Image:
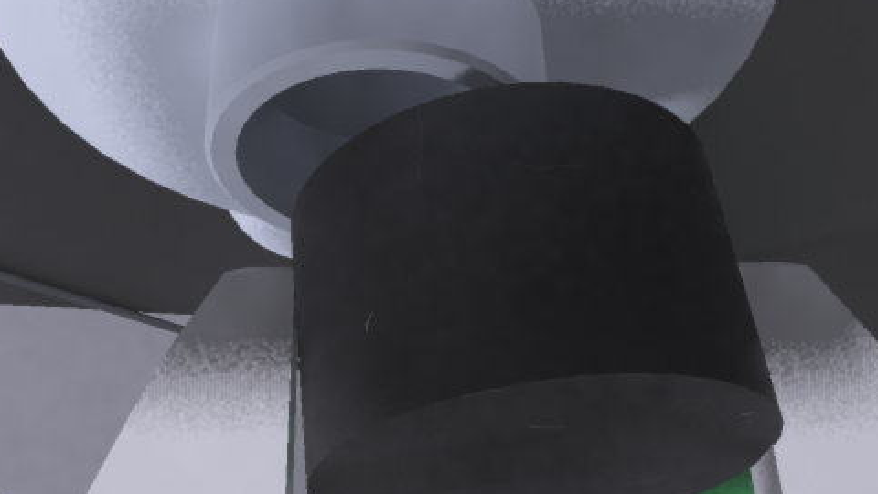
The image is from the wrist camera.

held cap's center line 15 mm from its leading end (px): [524, 374]
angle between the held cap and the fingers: 5°
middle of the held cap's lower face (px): [497, 215]
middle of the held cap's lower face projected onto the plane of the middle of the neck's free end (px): [494, 180]
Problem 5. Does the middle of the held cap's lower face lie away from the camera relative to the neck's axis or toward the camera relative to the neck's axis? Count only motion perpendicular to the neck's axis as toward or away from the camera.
away
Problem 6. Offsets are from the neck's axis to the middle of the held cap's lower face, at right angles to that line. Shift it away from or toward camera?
Toward
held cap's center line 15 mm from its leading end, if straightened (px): [507, 375]
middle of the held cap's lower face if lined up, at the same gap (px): [378, 198]
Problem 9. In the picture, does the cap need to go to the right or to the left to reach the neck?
It needs to go to the left.
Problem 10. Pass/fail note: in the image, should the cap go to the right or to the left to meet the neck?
To the left
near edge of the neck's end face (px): [364, 50]
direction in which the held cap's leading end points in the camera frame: [-0.09, -0.88, 0.47]
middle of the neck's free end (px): [378, 162]
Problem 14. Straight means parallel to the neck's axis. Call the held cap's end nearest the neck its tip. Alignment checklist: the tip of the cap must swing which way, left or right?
right
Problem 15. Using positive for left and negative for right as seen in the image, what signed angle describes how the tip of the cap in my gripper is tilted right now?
5°
